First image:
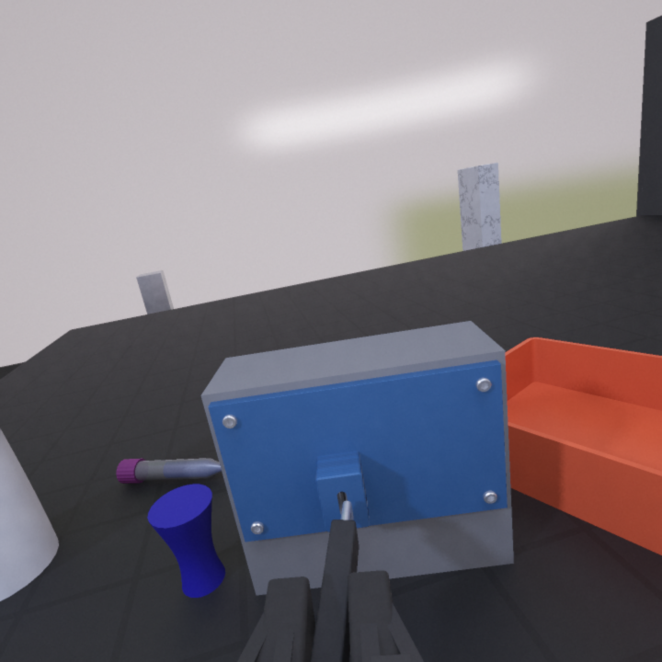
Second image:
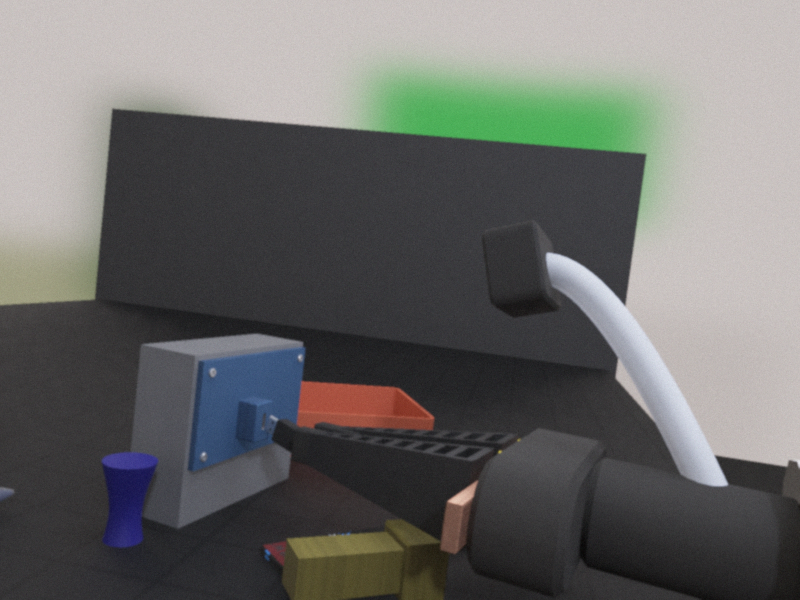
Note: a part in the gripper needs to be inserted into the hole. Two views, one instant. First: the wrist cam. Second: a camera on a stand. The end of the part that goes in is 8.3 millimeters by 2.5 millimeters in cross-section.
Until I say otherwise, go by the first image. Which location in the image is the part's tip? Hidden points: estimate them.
(348, 509)
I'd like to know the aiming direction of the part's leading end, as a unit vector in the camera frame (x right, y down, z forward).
[0.14, -0.50, 0.85]
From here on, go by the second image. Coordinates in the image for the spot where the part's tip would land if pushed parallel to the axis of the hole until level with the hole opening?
(265, 422)
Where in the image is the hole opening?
(263, 421)
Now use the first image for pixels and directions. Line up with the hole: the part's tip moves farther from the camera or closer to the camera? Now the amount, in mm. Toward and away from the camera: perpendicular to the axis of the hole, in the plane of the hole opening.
0.4 mm closer
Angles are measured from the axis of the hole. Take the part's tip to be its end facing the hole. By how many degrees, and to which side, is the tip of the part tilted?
8.5° to the right
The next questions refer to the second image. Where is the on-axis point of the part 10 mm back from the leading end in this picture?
(282, 431)
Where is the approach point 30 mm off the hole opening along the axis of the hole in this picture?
(316, 434)
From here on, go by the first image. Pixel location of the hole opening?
(343, 503)
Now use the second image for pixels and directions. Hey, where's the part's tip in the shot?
(268, 423)
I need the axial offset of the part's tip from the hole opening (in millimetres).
2.0
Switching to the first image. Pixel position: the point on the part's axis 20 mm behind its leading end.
(340, 580)
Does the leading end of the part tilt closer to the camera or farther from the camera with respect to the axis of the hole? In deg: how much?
12.9° closer
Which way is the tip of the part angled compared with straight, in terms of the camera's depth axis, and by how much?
Toward the camera, 12.9°
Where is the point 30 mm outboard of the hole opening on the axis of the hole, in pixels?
(347, 596)
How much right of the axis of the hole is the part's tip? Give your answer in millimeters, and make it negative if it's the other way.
1.3
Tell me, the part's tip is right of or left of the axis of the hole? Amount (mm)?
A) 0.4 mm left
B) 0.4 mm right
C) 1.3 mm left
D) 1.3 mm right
D
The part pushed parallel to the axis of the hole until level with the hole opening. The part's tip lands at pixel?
(348, 504)
